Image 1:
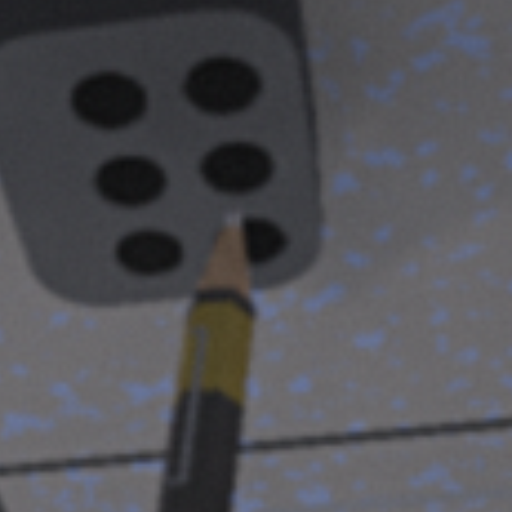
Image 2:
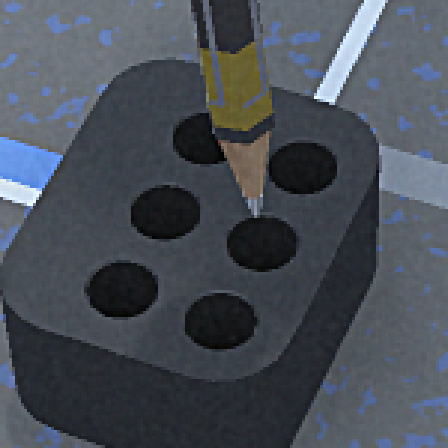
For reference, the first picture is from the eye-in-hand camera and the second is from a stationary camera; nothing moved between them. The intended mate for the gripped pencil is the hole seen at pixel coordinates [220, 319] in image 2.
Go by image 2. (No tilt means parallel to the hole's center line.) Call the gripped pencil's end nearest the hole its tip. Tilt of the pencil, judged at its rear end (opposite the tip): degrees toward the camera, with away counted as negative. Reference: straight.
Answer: -4°

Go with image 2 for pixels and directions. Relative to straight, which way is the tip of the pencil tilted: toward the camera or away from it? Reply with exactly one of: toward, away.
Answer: toward

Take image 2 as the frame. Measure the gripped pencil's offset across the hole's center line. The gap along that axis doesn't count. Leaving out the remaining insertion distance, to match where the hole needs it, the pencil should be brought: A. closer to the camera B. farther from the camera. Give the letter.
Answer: A

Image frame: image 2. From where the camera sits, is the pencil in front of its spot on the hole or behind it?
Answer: behind

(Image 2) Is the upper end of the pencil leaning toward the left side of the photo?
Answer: Yes

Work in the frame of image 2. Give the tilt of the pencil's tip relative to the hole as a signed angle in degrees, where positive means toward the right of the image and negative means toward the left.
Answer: +5°

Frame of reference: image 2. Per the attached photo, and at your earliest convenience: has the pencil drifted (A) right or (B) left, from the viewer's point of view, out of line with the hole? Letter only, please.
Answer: A

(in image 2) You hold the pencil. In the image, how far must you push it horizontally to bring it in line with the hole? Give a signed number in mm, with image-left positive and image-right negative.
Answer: +6.1 mm
